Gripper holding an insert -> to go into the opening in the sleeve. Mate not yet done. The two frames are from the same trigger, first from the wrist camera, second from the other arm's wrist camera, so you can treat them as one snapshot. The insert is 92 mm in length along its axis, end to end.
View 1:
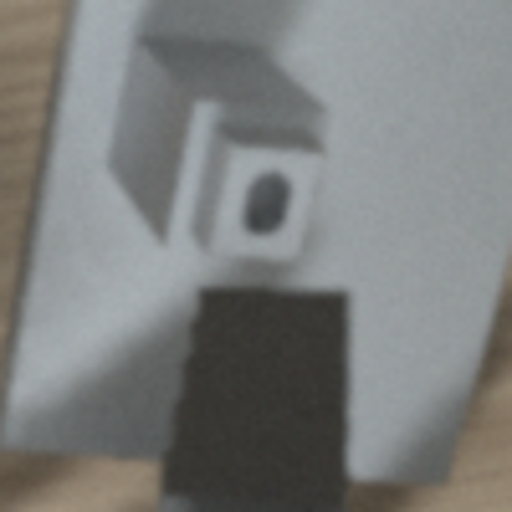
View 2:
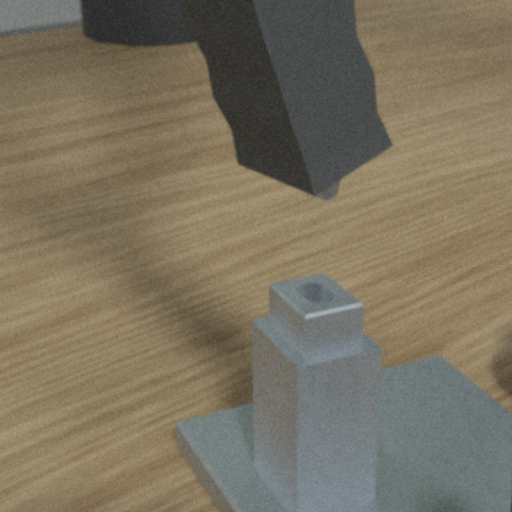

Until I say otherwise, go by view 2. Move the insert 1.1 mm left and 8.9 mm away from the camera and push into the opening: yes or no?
No. Tilt the insert's back end 16 deg right and 9 deg away from the camera, pivoting on its tip. Twist it 10 deg clockwise, as seen from its back end. Then make that move, and slide it straight in.
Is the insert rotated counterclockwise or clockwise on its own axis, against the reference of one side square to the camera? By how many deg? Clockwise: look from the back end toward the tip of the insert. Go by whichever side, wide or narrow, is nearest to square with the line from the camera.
Counterclockwise, 30 deg
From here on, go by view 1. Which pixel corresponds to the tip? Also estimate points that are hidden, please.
(273, 354)
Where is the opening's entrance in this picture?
(266, 203)
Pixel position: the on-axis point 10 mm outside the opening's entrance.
(298, 239)
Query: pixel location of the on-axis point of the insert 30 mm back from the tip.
(258, 491)
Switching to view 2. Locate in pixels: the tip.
(325, 193)
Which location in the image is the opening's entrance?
(315, 292)
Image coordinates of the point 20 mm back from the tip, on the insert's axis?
(279, 48)
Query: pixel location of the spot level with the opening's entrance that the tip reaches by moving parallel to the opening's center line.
(323, 321)
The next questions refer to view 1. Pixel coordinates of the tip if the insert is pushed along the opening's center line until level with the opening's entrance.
(217, 280)
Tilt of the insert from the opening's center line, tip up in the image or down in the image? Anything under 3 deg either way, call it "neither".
neither
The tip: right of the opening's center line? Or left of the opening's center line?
Left
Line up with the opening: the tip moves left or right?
Right
